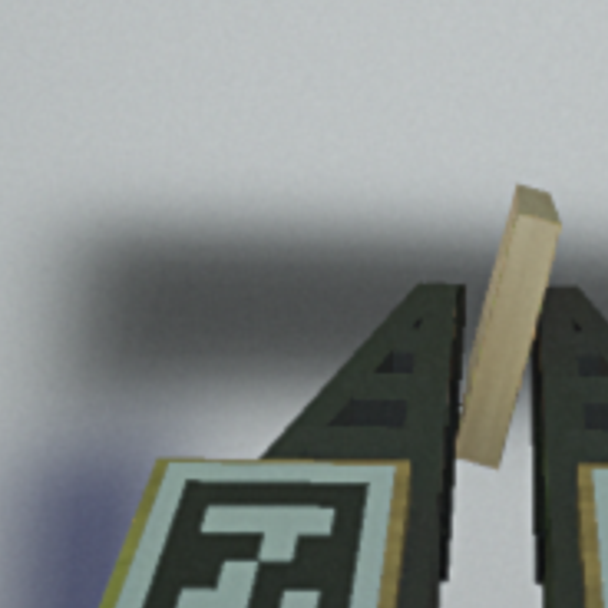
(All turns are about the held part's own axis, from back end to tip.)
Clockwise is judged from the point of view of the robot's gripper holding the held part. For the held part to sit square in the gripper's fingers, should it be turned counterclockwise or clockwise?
Counterclockwise

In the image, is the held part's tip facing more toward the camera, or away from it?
Away
